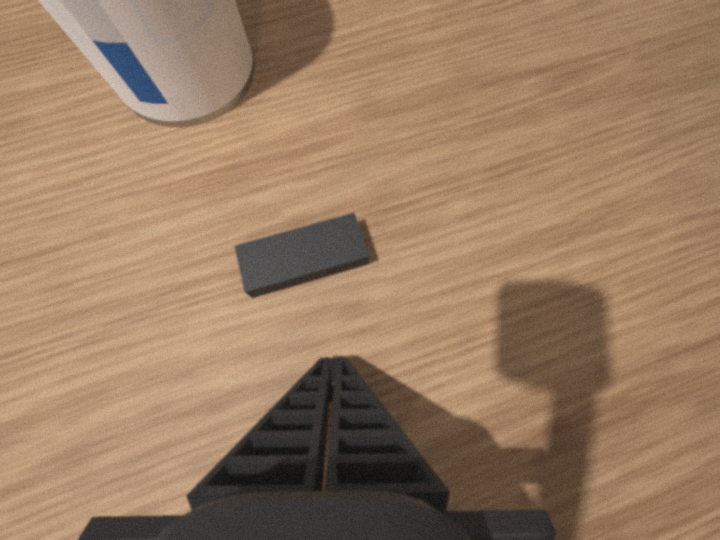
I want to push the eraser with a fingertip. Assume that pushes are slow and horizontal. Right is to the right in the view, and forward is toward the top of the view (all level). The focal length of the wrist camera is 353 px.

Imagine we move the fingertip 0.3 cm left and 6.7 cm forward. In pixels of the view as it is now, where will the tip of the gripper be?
(329, 216)

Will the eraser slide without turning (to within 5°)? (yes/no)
no

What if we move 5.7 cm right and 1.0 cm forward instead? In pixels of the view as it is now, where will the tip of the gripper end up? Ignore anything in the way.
(472, 339)
